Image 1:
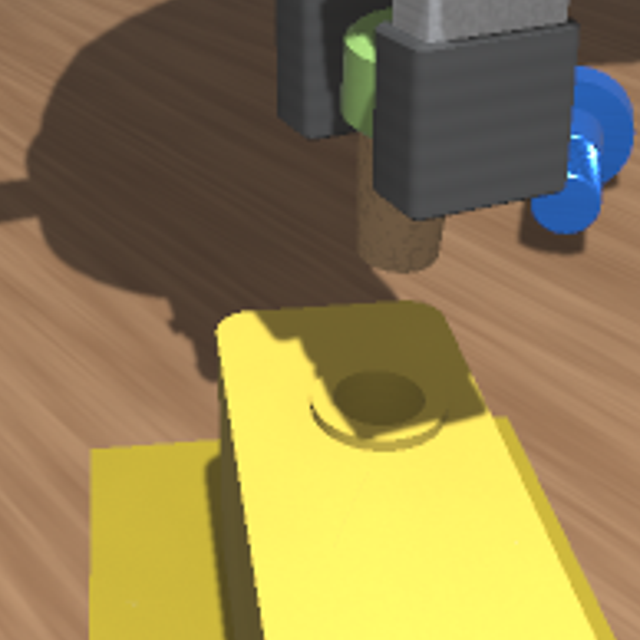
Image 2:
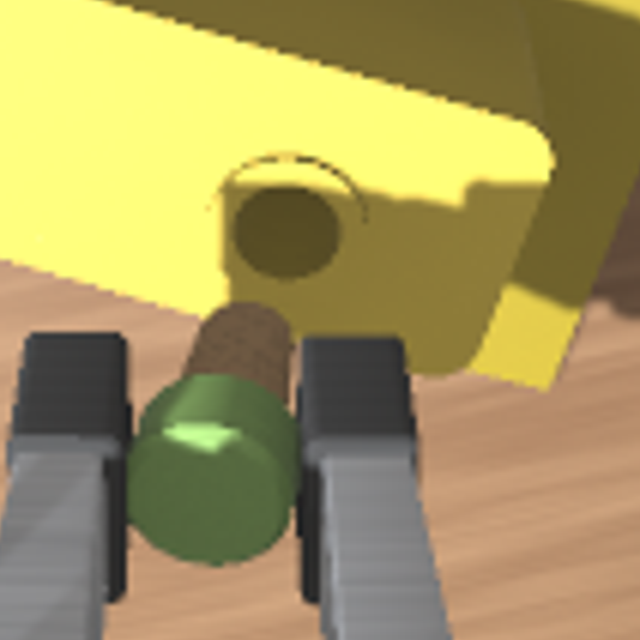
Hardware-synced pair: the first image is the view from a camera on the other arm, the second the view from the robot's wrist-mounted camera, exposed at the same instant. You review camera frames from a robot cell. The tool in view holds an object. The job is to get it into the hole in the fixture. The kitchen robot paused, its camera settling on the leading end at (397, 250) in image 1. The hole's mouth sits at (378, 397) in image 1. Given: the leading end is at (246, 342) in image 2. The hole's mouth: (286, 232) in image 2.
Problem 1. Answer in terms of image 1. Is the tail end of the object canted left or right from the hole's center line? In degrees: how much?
2 degrees right

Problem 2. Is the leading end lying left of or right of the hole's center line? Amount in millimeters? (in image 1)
1.4 mm right

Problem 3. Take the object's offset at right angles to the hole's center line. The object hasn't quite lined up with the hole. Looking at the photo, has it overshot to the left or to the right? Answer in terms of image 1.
It has overshot to the right.

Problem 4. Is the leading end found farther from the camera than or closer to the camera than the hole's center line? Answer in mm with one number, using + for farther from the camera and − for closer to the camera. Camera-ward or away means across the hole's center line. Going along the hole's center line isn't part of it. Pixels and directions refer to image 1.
-2.8

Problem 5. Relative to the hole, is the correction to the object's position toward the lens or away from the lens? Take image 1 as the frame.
Away from the lens

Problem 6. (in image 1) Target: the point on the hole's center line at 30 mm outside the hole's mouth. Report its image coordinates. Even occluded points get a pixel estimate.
(388, 194)

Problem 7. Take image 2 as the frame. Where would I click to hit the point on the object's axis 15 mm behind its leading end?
(225, 423)

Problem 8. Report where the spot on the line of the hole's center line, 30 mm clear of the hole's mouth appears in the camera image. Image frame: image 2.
(274, 376)

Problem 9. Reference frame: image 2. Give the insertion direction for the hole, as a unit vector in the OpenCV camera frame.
[0.06, -0.28, 0.96]

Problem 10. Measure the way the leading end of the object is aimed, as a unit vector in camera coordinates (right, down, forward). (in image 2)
[0.13, -0.27, 0.95]

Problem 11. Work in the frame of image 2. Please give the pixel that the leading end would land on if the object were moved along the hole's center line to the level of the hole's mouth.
(258, 230)

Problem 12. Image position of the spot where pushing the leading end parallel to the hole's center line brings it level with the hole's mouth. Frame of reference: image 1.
(389, 410)

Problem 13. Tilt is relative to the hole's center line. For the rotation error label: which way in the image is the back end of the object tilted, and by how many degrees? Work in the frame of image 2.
Left, 4°
